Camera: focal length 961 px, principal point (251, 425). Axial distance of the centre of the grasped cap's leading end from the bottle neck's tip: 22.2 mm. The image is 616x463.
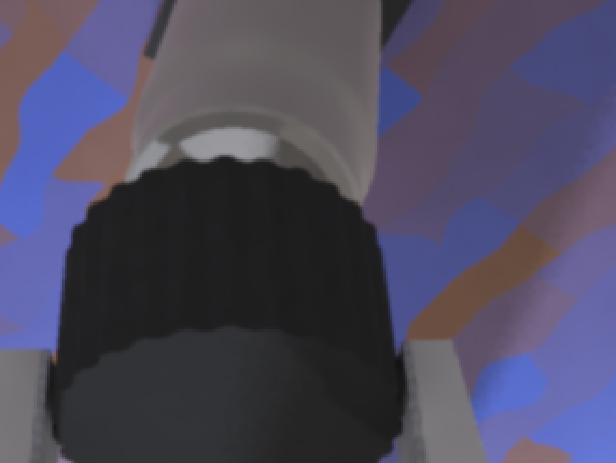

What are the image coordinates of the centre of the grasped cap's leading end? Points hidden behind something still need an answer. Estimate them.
(224, 275)
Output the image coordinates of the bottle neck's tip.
(241, 217)
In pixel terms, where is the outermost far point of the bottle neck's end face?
(223, 303)
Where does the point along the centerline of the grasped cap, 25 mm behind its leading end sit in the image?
(228, 412)
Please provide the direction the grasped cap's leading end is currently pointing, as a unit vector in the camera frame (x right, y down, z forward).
[-0.03, -0.85, 0.53]
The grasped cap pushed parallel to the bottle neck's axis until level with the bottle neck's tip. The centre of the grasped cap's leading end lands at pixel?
(241, 193)
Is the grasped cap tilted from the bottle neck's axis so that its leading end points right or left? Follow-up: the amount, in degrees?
left, 10 degrees
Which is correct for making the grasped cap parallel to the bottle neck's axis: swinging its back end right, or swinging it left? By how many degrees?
left, 10 degrees
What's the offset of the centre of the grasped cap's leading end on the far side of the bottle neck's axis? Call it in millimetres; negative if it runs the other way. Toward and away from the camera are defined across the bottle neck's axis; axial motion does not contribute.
-4.7
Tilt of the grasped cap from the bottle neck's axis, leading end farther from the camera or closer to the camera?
closer
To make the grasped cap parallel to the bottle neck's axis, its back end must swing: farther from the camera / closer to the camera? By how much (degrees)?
closer, 9 degrees
